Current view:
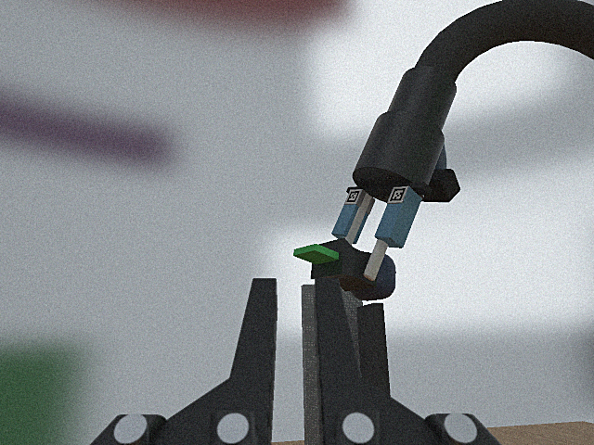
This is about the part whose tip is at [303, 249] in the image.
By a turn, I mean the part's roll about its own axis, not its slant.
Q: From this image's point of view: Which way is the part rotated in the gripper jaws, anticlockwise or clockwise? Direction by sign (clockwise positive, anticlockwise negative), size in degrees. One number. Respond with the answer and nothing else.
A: -16
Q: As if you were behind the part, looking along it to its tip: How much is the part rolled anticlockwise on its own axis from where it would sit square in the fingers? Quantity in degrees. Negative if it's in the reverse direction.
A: -16
